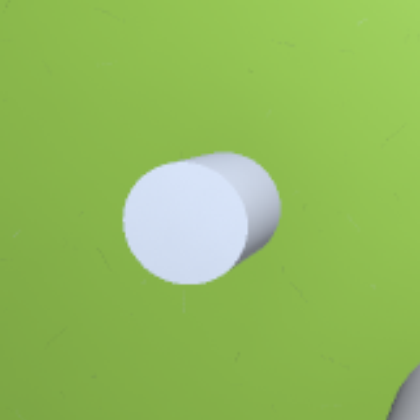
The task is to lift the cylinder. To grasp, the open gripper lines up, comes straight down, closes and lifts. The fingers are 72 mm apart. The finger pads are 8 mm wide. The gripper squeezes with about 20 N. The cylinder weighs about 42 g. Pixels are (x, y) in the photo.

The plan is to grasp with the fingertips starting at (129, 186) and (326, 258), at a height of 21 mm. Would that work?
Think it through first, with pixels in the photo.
Way in: clear.
The fingers overlap it by 15 mm from their tips.
Width at the pads: 40 mm
Once gripped, the pads press on it head-on.
Weight: about 42 g
Center of mass: (207, 214), 1 mm horizontally from the middle of where it's gripped
The pads can hold that.
Answer: Yes
